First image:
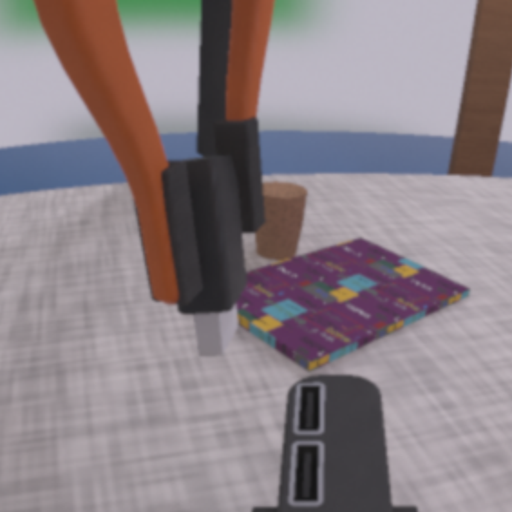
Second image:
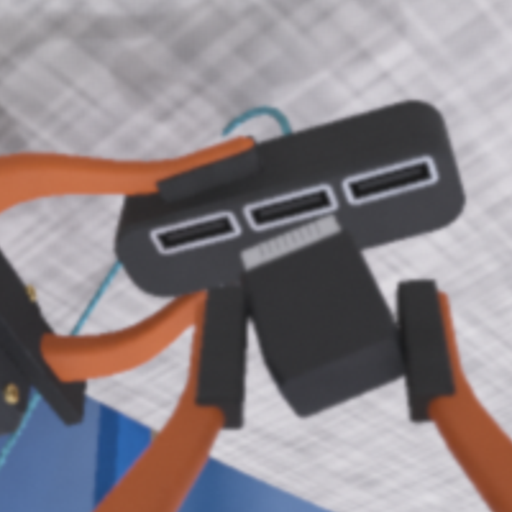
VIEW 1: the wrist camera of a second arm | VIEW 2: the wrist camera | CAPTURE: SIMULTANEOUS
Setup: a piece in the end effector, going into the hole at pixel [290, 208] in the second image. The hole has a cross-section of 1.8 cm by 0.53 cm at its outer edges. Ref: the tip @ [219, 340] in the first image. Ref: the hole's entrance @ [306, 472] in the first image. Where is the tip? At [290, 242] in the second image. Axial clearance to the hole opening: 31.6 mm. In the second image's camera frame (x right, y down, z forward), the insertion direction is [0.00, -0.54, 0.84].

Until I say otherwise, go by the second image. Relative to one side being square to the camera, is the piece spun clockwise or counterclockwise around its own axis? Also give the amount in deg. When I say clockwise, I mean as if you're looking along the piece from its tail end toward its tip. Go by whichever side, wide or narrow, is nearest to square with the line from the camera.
2° counterclockwise

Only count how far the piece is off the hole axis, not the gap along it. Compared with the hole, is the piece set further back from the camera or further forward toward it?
Further forward

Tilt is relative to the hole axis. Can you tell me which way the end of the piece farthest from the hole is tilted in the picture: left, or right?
Right

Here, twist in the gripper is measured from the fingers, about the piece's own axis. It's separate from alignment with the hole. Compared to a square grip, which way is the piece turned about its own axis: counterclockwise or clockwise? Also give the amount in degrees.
16° counterclockwise

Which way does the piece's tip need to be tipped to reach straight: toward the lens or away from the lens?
Toward the lens, by 7°.

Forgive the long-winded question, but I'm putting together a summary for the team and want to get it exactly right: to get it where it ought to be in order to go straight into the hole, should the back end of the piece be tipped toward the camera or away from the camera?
Away

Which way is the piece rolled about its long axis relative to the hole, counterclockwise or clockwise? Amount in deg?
1° clockwise

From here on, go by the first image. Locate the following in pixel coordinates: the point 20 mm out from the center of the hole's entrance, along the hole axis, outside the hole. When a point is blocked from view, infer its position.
[303, 403]

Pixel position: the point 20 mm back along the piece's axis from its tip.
[208, 243]

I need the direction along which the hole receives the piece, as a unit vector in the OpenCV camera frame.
[0.02, 0.80, 0.59]

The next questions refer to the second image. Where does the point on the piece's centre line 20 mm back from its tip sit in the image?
[318, 311]

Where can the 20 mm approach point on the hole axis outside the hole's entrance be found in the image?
[290, 270]

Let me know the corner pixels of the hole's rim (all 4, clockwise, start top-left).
[247, 209], [325, 188], [333, 206], [256, 226]

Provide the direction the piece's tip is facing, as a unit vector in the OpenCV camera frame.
[-0.22, -0.42, 0.88]

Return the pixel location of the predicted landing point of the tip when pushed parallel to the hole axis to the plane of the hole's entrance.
[290, 142]

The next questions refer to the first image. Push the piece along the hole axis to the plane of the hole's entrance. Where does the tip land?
[236, 454]
